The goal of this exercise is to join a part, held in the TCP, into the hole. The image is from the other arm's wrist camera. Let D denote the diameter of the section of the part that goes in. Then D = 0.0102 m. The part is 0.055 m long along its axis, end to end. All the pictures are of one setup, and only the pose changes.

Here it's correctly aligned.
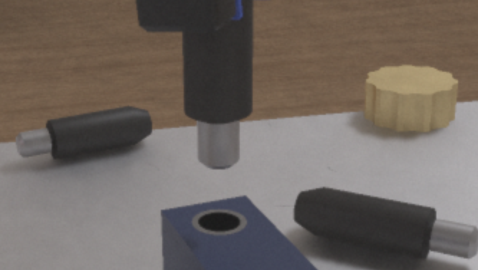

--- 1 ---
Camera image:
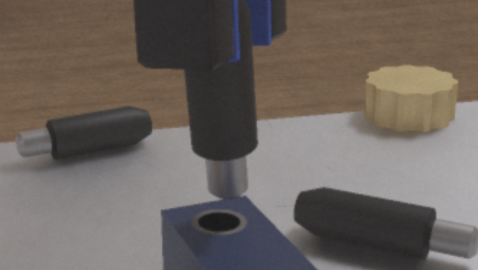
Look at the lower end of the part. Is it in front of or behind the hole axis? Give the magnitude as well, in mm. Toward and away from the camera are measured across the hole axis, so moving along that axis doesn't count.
4.7 mm behind
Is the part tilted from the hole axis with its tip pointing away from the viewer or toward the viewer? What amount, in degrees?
6° away
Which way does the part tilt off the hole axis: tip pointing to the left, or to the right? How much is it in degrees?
4° right
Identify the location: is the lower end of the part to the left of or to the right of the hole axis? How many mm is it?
2.3 mm right

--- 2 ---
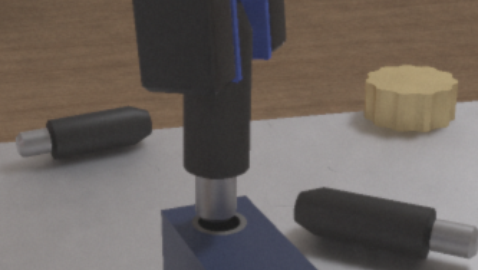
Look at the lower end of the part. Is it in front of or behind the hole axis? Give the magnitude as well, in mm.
1.1 mm behind
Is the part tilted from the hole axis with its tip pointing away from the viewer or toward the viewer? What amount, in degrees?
1° toward
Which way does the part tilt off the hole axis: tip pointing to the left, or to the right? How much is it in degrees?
1° left
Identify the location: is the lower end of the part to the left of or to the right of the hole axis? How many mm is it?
0.8 mm left

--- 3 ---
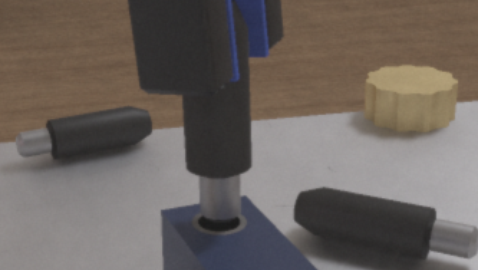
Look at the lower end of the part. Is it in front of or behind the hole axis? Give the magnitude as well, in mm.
1.4 mm behind
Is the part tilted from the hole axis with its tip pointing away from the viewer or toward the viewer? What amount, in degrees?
3° toward
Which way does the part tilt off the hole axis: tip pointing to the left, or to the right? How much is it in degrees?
2° right
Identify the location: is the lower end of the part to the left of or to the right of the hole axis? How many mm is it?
0.4 mm right
